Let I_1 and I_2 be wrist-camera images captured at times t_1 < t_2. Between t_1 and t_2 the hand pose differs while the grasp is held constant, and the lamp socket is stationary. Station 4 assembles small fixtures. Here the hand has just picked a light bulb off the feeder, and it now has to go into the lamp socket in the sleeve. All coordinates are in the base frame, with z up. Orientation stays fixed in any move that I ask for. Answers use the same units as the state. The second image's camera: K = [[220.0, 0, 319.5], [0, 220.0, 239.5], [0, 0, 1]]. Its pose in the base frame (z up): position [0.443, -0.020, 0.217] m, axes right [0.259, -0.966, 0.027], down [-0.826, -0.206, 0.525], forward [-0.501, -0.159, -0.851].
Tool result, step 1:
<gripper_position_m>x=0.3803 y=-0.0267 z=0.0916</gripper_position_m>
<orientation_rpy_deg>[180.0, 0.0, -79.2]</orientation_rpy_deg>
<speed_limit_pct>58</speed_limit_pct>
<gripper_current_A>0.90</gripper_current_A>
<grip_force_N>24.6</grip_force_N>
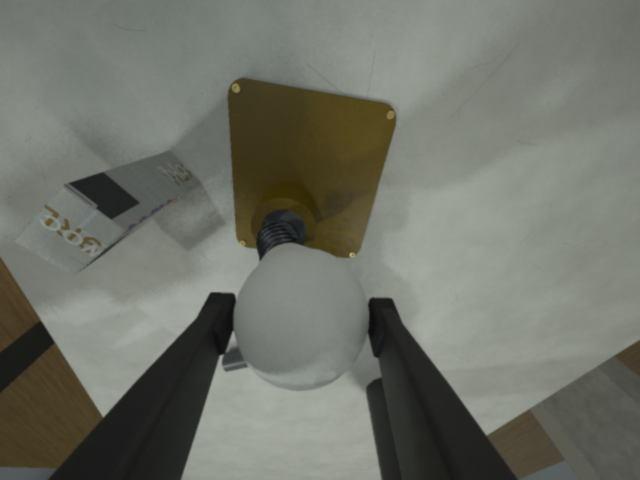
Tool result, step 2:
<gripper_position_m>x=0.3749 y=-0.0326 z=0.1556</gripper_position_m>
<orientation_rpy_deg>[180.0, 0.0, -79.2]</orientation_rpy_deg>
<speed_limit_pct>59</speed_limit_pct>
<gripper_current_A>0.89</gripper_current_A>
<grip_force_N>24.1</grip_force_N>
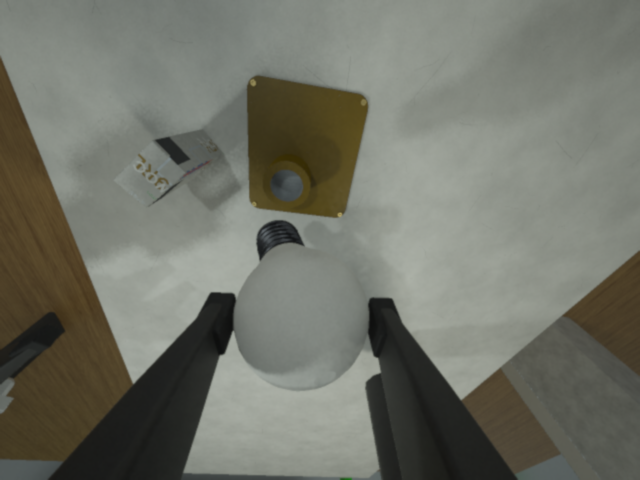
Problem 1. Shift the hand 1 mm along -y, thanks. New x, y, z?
x=0.3749 y=-0.0336 z=0.1556
